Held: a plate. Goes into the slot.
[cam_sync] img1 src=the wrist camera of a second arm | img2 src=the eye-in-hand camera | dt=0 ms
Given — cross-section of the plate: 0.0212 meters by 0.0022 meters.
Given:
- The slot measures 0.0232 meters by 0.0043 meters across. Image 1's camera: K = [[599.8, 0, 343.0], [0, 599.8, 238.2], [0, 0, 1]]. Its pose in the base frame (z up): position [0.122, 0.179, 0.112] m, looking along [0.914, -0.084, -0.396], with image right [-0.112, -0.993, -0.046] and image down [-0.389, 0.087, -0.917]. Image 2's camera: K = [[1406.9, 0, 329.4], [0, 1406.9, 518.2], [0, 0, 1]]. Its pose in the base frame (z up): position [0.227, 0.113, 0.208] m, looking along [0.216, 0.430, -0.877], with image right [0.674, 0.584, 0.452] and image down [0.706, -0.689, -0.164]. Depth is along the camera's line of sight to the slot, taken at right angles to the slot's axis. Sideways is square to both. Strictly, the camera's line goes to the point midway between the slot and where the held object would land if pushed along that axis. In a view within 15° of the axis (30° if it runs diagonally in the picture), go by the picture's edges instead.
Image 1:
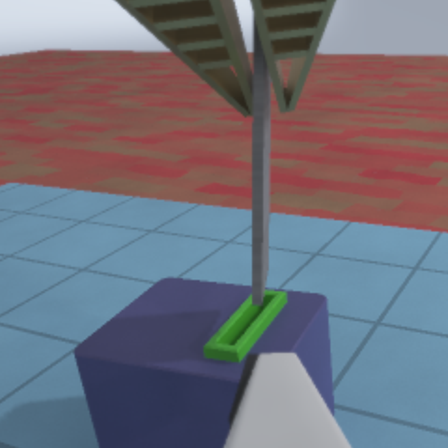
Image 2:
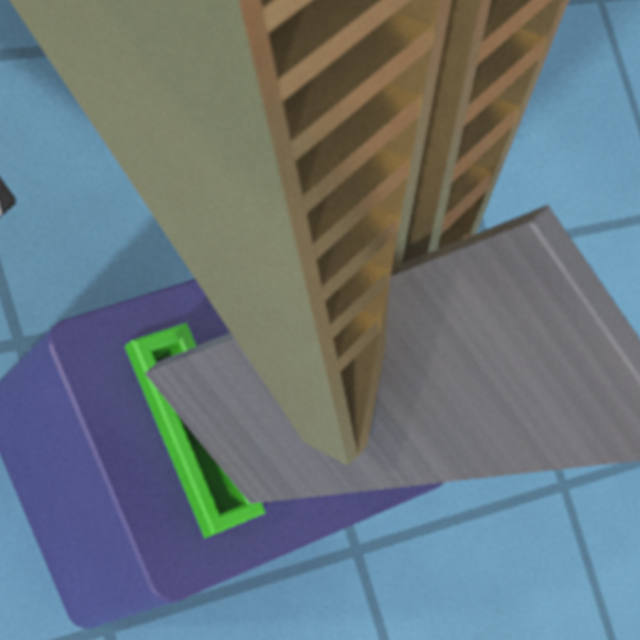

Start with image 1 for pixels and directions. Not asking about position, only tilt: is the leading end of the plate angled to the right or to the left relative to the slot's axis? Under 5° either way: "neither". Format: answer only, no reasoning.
left
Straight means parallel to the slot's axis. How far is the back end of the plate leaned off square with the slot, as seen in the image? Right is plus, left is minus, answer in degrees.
6°
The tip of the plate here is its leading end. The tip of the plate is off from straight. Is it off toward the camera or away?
toward
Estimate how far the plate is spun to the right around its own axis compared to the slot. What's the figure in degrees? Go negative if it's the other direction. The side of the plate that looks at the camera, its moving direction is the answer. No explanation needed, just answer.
20
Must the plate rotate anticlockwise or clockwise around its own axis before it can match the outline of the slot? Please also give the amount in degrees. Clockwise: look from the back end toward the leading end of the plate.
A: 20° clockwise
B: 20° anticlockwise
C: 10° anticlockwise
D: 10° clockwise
A
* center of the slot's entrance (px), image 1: [247, 316]
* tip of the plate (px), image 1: [260, 286]
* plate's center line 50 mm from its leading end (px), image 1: [262, 62]
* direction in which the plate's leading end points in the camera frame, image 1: [-0.05, 0.95, 0.31]
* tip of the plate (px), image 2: [203, 434]
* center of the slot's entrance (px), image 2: [200, 427]
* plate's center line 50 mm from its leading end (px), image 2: [394, 387]
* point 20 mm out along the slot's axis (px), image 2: [262, 390]
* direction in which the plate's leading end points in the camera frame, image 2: [-0.44, 0.03, 0.90]
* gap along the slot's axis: 7.6 mm
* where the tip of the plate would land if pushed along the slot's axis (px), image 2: [181, 446]
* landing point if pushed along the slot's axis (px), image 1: [264, 314]
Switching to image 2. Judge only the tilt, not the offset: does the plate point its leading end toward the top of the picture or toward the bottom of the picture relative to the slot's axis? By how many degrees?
up, 6°
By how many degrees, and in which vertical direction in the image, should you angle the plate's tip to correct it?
6° down
